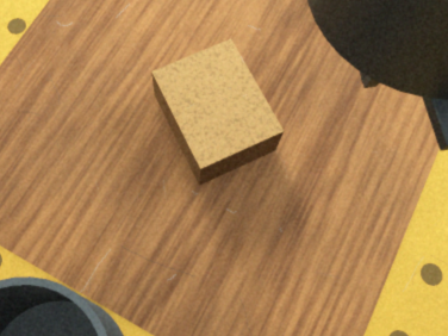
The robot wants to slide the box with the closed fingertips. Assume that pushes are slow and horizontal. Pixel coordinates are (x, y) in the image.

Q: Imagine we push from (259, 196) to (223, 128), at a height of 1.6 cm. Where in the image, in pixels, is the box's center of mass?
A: (215, 112)

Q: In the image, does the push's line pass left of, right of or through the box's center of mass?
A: Through it

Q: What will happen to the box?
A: It slides along with almost no turn.
